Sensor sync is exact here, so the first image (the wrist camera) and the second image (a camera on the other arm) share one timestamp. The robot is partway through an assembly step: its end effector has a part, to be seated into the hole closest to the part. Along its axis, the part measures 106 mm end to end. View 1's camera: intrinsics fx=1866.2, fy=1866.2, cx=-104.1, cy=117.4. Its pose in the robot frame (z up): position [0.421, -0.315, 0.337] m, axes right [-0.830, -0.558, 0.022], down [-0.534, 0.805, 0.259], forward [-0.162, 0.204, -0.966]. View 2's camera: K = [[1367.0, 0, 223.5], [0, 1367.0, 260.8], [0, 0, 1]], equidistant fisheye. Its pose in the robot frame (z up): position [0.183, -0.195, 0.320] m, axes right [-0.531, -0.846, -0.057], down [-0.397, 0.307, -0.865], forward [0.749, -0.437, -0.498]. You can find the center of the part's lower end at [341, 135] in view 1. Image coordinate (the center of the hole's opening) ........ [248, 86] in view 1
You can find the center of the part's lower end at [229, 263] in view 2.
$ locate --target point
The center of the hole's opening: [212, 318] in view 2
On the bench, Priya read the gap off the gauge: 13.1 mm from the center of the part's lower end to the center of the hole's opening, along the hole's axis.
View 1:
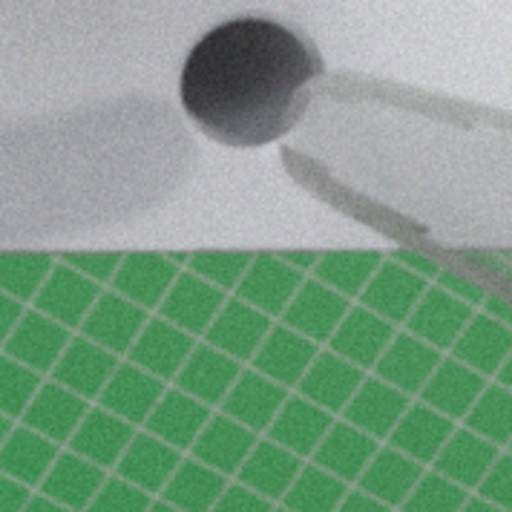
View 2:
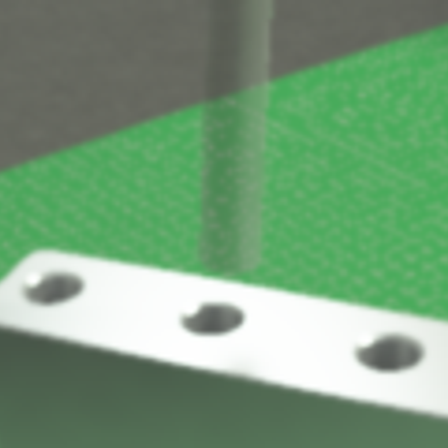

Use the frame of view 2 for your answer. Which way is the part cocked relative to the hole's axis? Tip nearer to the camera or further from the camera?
Nearer
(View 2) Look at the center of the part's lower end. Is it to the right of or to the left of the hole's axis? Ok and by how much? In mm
Right, 3.9 mm
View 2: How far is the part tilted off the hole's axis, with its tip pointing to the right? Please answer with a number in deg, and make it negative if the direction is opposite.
-5
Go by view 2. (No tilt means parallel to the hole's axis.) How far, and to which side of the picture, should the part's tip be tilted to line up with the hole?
5° to the right
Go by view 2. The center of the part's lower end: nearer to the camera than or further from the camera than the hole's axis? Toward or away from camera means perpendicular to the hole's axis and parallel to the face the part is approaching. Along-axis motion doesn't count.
Nearer
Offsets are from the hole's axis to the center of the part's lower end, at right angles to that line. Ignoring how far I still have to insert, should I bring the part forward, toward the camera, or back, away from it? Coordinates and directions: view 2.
I should bring it back.
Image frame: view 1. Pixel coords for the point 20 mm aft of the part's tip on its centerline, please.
[424, 168]
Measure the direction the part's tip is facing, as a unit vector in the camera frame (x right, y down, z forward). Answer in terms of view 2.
[-0.03, 0.92, 0.38]
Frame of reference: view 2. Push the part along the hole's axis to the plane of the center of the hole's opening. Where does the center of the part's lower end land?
[233, 325]
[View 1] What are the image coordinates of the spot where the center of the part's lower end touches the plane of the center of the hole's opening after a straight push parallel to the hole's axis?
[302, 94]
